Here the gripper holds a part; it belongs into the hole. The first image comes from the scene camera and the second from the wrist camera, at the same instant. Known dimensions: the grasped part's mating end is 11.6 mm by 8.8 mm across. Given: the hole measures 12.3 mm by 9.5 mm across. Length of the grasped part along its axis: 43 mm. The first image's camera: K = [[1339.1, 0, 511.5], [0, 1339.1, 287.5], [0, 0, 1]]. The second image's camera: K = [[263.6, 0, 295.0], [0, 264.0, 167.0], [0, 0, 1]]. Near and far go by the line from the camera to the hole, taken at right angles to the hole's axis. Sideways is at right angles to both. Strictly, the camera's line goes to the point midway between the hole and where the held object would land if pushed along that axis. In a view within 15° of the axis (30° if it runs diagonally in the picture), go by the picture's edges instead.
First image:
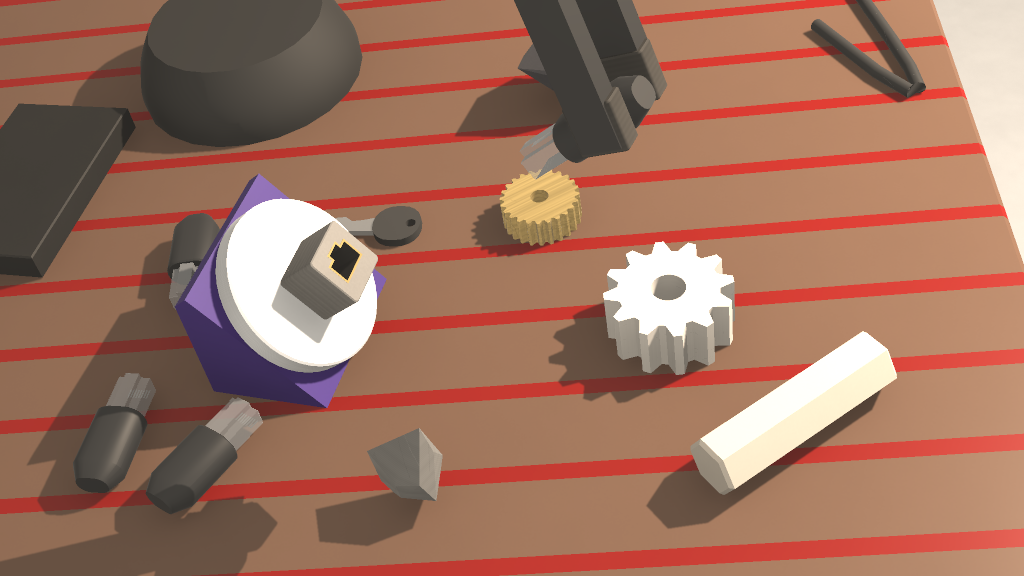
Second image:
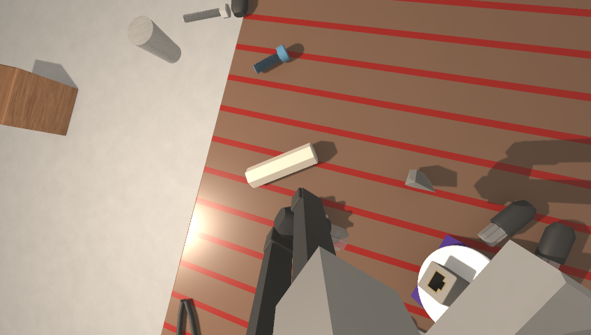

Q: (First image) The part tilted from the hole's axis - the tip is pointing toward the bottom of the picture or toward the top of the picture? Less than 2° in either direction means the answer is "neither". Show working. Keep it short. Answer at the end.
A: Tip at [534, 161]
30 mm back along its center line: [608, 114]
If it were straight, that would be at [607, 117]
The difference has a component of 2.1 px toward the top of the picture
At about 3.62 px/mm, that's 2.1 / 3.62 = 0.6 mm
Its back end leans asin(0.6 / 30) = 1° that way, so its tip points toward the bottom of the picture
So: neither
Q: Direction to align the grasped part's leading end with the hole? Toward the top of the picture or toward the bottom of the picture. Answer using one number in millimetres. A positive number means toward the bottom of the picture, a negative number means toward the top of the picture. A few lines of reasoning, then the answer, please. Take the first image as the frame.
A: Tip at [534, 161], hole at [345, 260]
Gap along the axis ≈ 90.2 mm
Pushed straight in, it lands at [353, 269]
Its miss has a component of 11.1 px toward the bottom of the picture
Scale that way ≈ 2.99 px/mm
Offset = 11.1 / 2.99 = 3.7 mm
So: -3.7
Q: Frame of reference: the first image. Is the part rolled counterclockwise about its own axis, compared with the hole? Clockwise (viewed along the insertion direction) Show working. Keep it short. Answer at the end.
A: Across its tip, its midline runs from [524, 149] to [544, 172]
Matched to the hole, that would run from [523, 151] to [544, 170]
So it's rolled about 9° clockwise
So: No
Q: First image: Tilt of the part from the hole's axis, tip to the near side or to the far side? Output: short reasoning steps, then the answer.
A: Tip at [534, 161]
30 mm back along its center line: [608, 114]
If it were straight, that would be at [607, 117]
The difference has a component of 2.5 px to the far side
At about 2.07 px/mm, that's 2.5 / 2.07 = 1.2 mm
Its back end leans asin(1.2 / 30) = 2° that way, so its tip points to the near side
So: Near side
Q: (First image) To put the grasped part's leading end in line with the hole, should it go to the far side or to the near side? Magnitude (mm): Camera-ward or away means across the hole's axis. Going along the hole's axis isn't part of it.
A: Near side, 1.0 mm
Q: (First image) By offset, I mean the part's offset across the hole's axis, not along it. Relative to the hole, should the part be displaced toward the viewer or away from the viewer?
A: Toward the viewer
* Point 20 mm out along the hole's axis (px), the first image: [381, 239]
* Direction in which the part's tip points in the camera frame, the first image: [-0.67, 0.37, 0.64]
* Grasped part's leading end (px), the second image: [342, 240]
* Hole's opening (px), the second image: [436, 281]
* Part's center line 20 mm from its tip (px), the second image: [315, 230]
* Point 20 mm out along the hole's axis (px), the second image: [419, 274]
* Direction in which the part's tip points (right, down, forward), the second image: [0.82, 0.38, 0.42]
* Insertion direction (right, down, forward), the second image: [0.80, 0.42, 0.42]
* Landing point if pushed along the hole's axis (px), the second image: [432, 277]
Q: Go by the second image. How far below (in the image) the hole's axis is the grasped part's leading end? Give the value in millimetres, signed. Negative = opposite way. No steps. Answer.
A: -1.6
